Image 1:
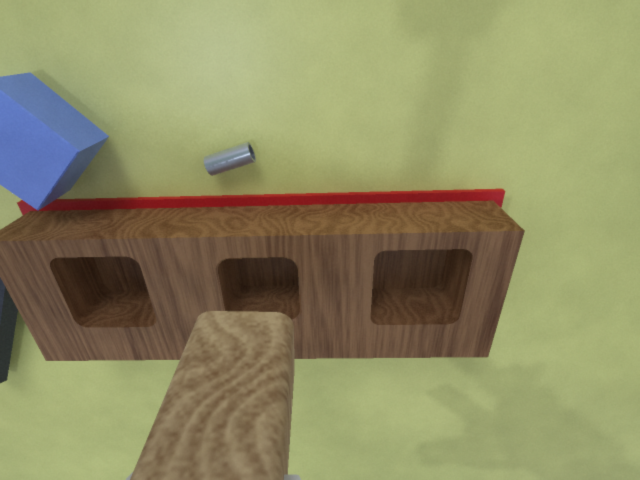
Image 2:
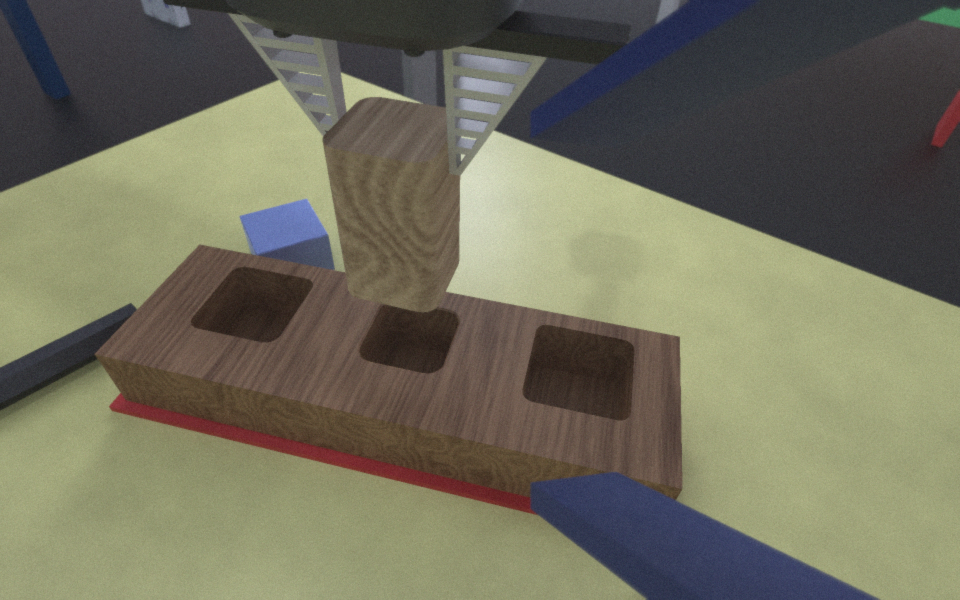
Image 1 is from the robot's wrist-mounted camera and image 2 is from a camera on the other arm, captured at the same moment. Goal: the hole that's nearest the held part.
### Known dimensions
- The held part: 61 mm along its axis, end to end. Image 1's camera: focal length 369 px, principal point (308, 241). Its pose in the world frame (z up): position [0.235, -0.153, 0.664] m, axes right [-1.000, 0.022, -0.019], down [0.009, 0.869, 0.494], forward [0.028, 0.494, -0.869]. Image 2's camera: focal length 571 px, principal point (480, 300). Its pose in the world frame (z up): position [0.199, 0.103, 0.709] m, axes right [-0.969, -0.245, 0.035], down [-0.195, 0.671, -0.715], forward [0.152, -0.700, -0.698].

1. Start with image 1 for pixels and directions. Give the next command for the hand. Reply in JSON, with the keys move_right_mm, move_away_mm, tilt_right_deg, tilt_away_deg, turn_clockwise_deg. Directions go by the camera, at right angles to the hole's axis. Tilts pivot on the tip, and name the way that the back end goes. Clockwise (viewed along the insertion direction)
{"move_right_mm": 0.1, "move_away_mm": -0.2, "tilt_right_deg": 0, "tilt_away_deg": 0, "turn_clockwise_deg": -2}

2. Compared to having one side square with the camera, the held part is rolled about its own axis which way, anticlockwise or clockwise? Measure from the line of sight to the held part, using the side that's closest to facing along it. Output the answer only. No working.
Anticlockwise
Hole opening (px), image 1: (259, 291)
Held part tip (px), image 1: (247, 347)
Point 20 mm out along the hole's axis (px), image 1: (253, 321)
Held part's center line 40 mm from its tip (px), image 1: (224, 452)
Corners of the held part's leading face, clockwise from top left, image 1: (193, 310), (293, 312), (294, 380), (206, 379)
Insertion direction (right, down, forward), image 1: [0.02, -0.49, 0.87]
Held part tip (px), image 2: (405, 273)
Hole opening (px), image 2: (410, 334)
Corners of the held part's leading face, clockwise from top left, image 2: (380, 237), (463, 254), (434, 315), (342, 294)
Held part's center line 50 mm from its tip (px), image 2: (396, 157)
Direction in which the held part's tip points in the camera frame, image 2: [-0.03, 0.72, 0.70]
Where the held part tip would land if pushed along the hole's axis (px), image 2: (409, 334)
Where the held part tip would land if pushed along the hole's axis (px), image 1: (259, 292)

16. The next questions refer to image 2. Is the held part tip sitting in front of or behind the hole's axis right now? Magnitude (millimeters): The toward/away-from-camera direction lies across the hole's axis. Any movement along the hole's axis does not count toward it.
In front, 0.1 mm
